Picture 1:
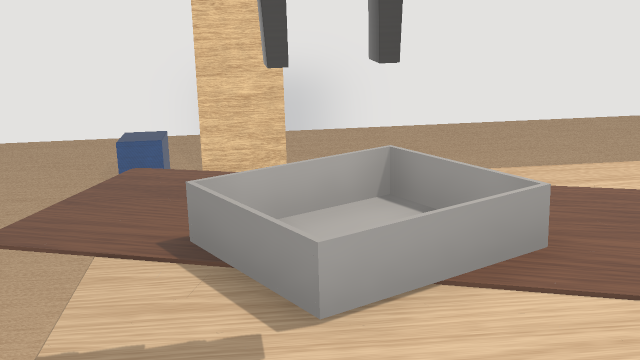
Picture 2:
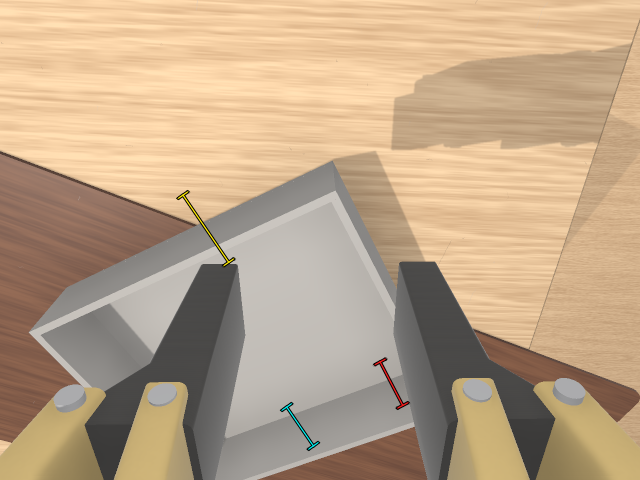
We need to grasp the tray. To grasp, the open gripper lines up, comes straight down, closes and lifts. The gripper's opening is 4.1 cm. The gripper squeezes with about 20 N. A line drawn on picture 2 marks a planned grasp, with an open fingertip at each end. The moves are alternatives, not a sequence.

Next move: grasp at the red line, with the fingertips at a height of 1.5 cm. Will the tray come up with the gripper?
Yes

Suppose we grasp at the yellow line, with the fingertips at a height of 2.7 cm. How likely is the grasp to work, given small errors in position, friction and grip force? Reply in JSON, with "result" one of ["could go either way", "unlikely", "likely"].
{"result": "likely"}
